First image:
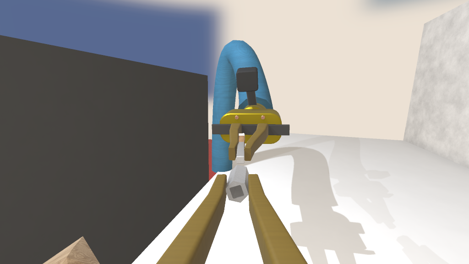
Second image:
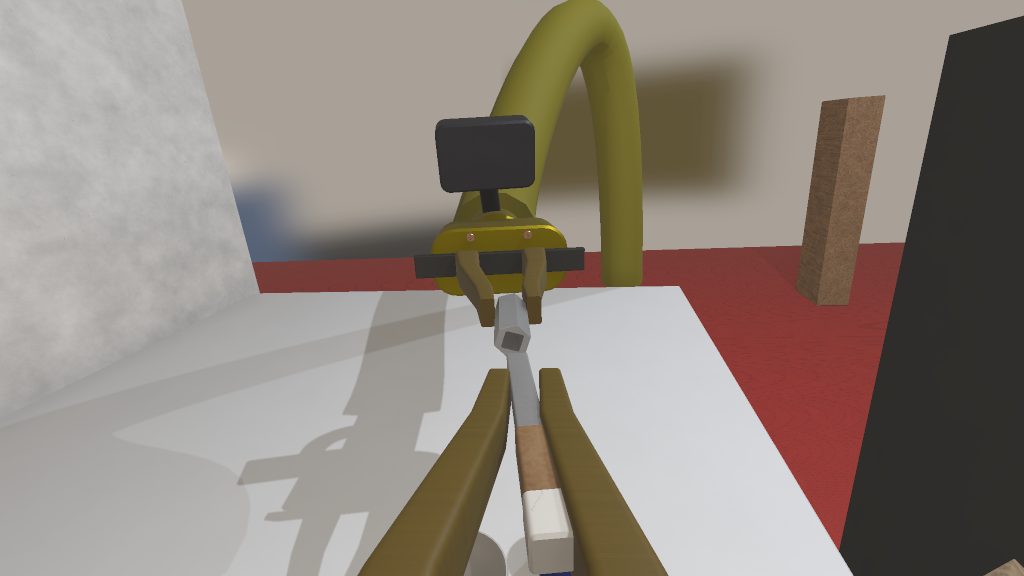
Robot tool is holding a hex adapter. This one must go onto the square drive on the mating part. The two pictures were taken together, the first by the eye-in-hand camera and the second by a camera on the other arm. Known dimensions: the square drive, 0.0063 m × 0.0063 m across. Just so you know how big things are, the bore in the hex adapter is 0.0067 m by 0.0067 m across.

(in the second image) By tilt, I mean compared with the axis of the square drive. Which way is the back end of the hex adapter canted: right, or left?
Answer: It's canted right.
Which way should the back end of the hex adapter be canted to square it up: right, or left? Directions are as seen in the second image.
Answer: It should be canted left.
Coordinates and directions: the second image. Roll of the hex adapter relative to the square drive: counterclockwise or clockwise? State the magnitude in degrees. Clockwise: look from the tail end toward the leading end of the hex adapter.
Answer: 18° counterclockwise
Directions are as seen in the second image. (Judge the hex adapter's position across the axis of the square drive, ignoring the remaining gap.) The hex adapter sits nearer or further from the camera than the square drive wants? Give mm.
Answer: Further, 1.6 mm.
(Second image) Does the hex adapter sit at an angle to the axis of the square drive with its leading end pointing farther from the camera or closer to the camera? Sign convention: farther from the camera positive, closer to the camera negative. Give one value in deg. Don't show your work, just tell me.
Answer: 5
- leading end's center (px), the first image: (240, 173)
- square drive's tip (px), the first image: (240, 160)
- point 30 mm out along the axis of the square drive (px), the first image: (239, 177)
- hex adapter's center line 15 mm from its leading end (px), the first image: (238, 181)
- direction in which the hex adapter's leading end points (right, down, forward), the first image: [0.09, -0.15, 0.98]
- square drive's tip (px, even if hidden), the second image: (517, 361)
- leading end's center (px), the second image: (512, 341)
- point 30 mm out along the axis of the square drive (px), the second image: (510, 327)
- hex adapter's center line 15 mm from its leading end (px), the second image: (511, 322)
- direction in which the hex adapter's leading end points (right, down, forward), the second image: [0.03, 0.36, -0.93]
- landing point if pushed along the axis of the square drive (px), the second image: (517, 366)
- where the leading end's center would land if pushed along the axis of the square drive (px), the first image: (240, 162)
